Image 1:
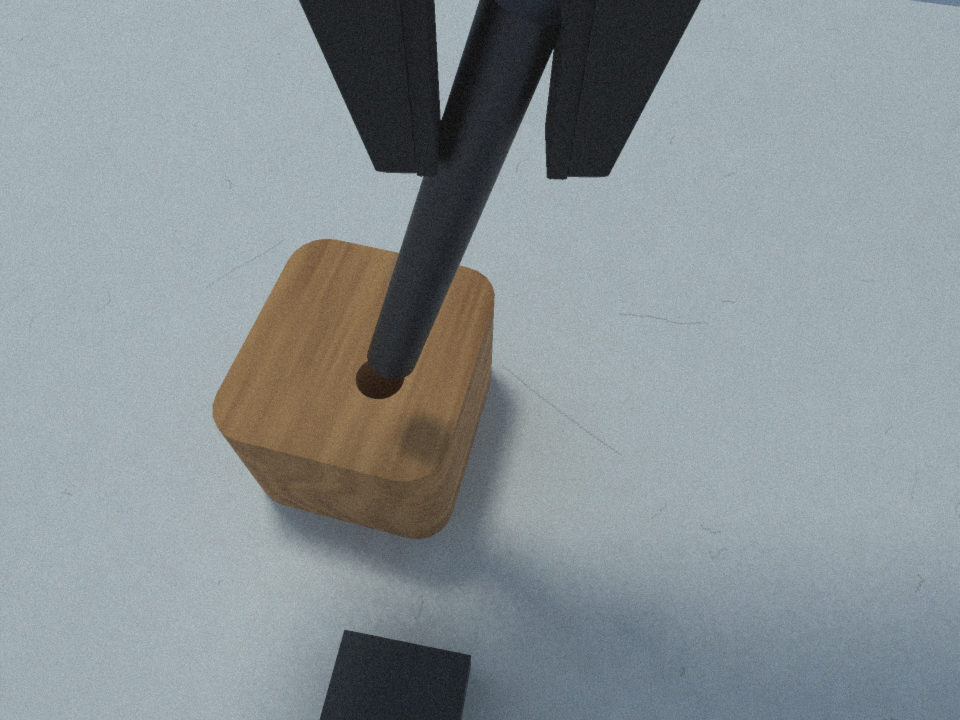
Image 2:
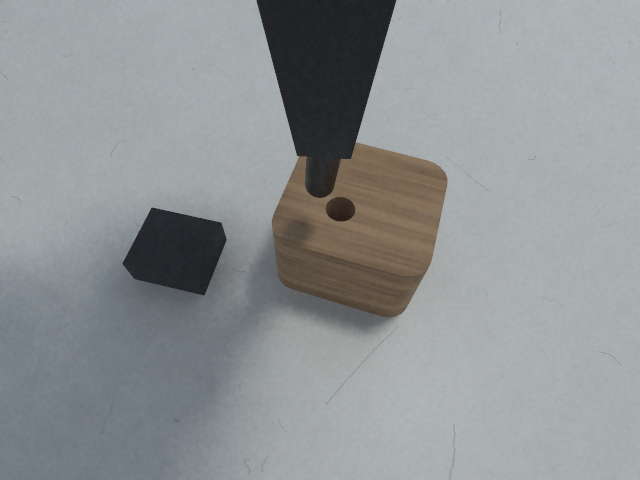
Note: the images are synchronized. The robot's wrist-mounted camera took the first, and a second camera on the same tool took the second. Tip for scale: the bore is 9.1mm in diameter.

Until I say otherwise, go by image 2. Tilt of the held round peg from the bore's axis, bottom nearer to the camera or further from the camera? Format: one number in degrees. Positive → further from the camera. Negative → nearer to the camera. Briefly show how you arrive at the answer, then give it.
Bottom at (319, 183)
10 mm back along its center line: (321, 169)
If it were straight, that would be at (320, 158)
The difference has a component of 9.4 px nearer to the camera
At about 3.19 px/mm, that's 9.4 / 3.19 = 2.9 mm
Its top leans asin(2.9 / 10) = 17° that way, so its bottom points further from the camera
Answer: +17
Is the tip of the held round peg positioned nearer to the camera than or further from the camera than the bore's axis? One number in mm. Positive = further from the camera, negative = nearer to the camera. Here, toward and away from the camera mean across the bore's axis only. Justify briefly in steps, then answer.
Image 2: bottom at (319, 183), bore at (340, 209)
Image 1: bottom at (391, 358), bore at (380, 377)
Let g be the gap along the axis, d the offset away from image 2's camera, and s the offset to the right in image 2
s ≈ -6.5 mm
In image 2 it looks 5.9 mm out along the axis: 0.57 g + 0.82 d + 0.04 s = 5.9
In image 1 it looks 2.5 mm across the axis (right is positive): -0.95 d + 0.31 s = 2.5
Solving: g = 17.6 mm, d = -4.8 mm
Answer: -4.8
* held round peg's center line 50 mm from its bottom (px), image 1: (492, 90)
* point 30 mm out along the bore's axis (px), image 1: (356, 276)
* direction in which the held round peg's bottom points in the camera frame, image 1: [-0.30, 0.53, 0.79]
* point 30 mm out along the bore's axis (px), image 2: (349, 140)
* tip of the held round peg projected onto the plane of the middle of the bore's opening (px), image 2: (317, 220)
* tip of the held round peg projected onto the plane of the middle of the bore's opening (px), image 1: (401, 409)
